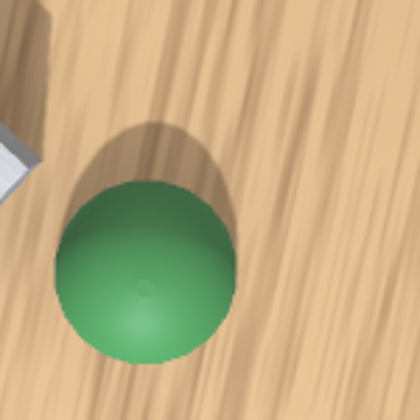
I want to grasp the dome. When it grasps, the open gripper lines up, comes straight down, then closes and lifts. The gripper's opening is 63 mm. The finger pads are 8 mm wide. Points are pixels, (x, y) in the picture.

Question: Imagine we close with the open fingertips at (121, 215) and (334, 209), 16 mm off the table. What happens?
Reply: A finger hits the dome on the way in.
